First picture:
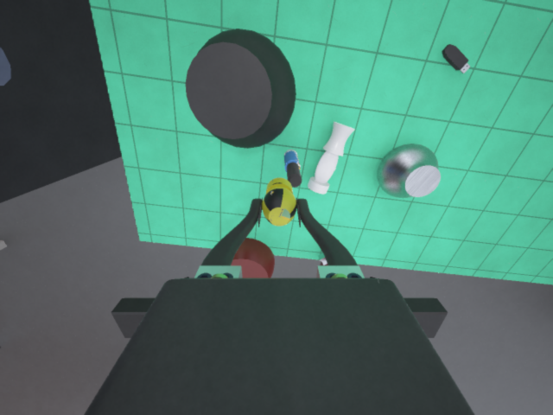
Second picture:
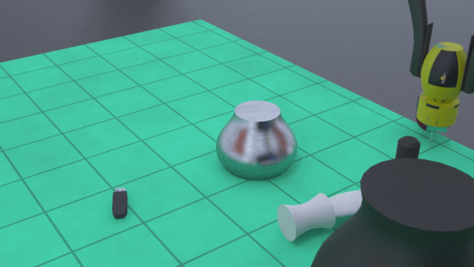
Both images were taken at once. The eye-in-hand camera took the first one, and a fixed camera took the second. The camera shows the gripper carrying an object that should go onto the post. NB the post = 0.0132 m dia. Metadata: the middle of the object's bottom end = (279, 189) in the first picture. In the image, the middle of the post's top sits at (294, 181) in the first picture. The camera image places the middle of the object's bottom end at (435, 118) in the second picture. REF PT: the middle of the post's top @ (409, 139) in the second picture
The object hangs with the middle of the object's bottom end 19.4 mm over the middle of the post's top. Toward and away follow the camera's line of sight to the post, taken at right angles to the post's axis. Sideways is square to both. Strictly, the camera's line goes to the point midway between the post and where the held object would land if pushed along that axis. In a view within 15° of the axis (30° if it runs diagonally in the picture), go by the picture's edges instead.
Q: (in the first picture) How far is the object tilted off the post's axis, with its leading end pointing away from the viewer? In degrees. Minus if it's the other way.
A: 0
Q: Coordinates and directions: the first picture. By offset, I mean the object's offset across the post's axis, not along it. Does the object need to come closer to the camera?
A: No.
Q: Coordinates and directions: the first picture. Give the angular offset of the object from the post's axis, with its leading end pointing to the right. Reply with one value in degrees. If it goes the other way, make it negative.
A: 0
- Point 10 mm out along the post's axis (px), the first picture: (295, 185)
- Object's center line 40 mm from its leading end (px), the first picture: (279, 214)
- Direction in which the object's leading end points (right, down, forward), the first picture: [0.00, -0.45, 0.89]
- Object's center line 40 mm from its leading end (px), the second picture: (448, 51)
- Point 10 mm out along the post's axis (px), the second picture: (412, 124)
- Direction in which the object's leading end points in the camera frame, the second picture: [0.00, 0.87, 0.49]
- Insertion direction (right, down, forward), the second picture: [0.00, 0.87, 0.49]
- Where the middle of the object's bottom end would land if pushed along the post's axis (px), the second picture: (429, 148)
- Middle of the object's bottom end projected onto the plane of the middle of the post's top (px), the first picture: (279, 180)
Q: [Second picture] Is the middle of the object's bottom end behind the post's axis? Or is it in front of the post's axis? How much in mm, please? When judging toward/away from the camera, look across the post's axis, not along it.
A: In front, 7 mm
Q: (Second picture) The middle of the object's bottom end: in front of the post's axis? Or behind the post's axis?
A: In front
